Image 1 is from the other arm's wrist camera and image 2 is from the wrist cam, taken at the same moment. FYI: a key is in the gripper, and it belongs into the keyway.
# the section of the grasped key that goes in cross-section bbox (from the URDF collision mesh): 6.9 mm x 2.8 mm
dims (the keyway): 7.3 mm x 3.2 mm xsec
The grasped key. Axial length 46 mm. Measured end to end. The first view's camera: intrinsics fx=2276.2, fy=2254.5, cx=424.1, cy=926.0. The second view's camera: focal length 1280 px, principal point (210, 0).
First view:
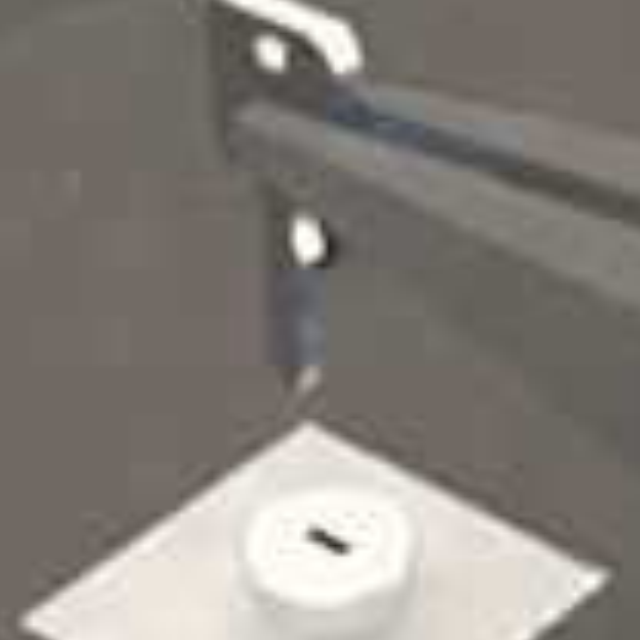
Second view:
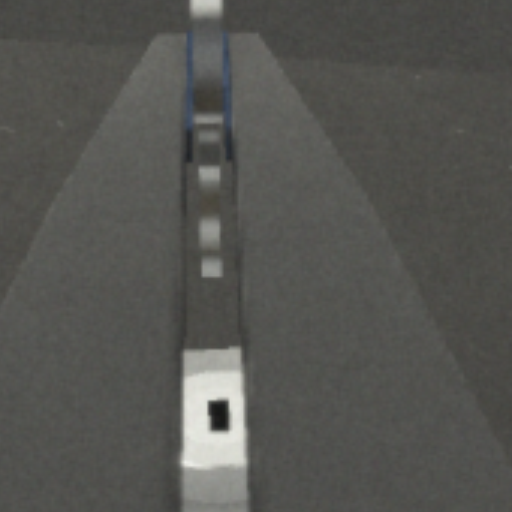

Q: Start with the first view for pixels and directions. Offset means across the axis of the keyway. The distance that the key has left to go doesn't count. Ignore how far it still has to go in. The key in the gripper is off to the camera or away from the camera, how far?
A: Away from the camera, 2.3 mm.

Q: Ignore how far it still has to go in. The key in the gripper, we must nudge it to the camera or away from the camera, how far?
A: To the camera, 2.3 mm.

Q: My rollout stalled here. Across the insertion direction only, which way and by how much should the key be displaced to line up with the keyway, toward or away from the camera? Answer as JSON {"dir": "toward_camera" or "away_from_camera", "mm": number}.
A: {"dir": "toward_camera", "mm": 2.3}

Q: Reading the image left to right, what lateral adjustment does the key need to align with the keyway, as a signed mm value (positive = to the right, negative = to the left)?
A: +2.2 mm

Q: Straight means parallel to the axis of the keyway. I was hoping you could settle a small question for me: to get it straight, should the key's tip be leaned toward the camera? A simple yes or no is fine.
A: No

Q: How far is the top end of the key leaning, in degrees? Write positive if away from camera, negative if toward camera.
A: +2°
